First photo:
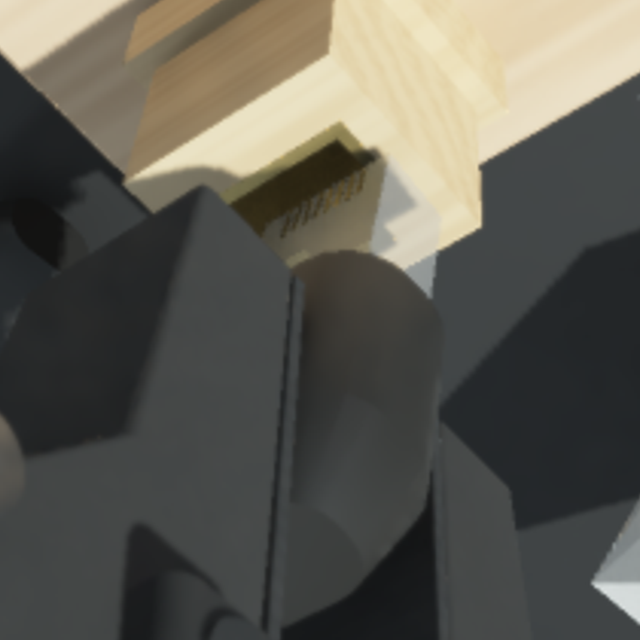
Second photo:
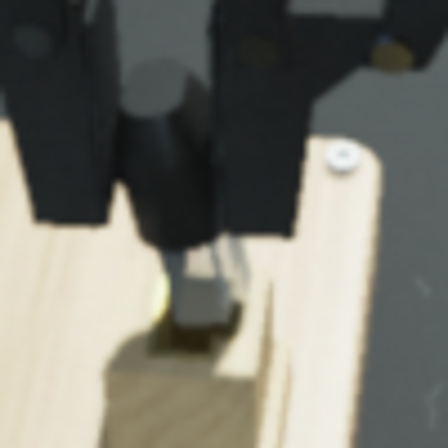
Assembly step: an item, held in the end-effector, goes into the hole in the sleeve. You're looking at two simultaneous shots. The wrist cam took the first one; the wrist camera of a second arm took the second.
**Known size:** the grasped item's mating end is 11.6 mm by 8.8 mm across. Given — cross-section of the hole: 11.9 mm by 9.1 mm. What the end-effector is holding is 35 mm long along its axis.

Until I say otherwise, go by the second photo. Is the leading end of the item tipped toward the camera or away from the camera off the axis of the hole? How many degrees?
1° toward

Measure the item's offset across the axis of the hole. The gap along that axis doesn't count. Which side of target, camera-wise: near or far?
Far.

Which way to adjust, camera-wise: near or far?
Near.

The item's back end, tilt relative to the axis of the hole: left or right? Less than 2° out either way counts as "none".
Left

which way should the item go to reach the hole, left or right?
left

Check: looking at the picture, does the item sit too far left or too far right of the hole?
Too far right

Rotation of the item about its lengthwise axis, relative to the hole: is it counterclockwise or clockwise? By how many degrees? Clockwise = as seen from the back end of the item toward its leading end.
0°
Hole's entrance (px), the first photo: (303, 205)
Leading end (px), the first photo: (354, 219)
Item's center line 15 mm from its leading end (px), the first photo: (325, 339)
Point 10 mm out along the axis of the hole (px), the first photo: (293, 292)
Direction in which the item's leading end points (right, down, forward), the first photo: [0.10, -0.42, 0.90]
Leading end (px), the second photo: (208, 291)
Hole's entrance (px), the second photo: (187, 317)
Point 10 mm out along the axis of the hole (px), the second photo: (183, 263)
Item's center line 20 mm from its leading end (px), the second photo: (179, 180)
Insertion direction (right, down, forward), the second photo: [0.00, 0.70, 0.71]
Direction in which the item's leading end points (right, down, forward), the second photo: [0.14, 0.70, 0.70]
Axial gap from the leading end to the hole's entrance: 1.7 mm
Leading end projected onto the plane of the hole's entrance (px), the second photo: (209, 300)
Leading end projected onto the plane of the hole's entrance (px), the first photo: (355, 205)

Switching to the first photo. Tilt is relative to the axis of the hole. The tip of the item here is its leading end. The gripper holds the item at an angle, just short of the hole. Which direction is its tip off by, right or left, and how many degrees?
Right, 5 degrees

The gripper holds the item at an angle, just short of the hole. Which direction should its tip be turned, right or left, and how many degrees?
Left, 5 degrees

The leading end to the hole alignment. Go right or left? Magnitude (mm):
3.9 mm left

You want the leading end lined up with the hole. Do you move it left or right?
Left
